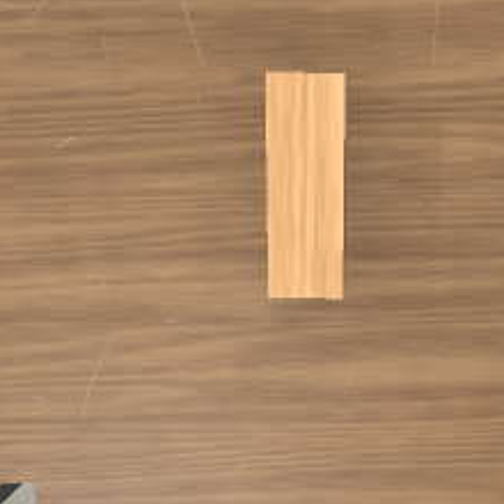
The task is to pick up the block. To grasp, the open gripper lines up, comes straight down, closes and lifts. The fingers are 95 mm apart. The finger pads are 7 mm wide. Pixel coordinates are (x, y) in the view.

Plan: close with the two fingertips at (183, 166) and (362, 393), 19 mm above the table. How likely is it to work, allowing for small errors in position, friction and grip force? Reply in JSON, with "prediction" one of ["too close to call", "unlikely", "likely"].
{"prediction": "unlikely"}
